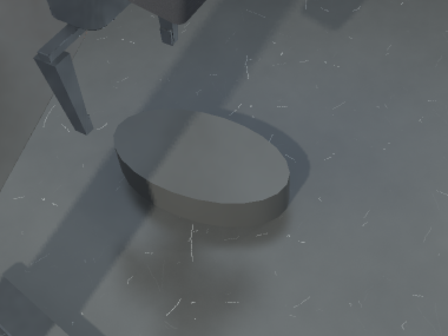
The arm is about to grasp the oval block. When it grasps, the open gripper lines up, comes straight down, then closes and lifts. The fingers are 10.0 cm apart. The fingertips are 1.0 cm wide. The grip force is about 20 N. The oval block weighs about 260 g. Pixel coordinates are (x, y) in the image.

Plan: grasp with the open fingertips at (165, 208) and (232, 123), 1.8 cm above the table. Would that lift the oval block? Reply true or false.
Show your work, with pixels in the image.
Way in: clear.
The fingers overlap it by 1.2 cm from their tips.
Width at the pads: 8.3 cm
Once gripped, the pads press on it head-on.
Weight: about 260 g
Center of mass: (201, 166), 0.1 cm horizontally from the middle of where it's gripped
The pads can hold that.
Answer: true
